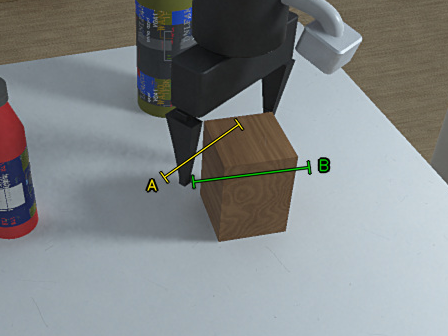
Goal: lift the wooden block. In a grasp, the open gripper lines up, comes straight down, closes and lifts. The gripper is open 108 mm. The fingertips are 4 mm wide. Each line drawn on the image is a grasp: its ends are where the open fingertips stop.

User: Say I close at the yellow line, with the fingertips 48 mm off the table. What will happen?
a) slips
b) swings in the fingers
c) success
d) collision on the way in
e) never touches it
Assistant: a
